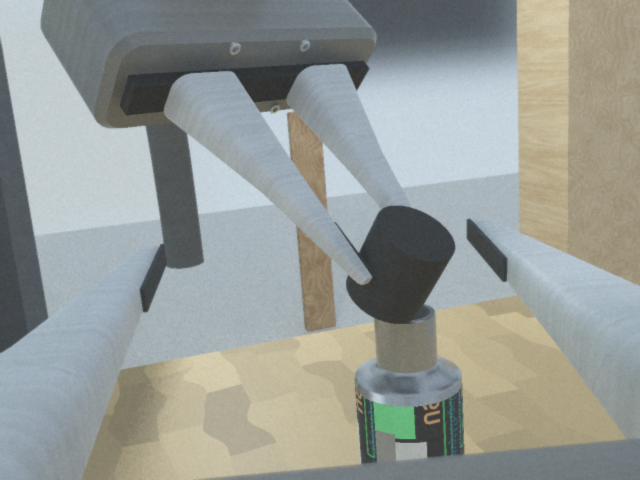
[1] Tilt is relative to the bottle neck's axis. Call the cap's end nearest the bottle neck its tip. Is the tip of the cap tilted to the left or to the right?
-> The tip is tilted to the left.
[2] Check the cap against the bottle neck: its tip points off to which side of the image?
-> Left
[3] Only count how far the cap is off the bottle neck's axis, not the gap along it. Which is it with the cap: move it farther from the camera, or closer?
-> Move it farther from the camera, 12.6 mm.
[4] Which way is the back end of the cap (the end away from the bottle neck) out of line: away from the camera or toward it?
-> Toward it
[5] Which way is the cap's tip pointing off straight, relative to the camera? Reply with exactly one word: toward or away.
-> away
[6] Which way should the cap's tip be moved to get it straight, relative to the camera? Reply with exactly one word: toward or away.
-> toward
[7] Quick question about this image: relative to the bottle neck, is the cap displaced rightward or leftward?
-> It's displaced leftward.
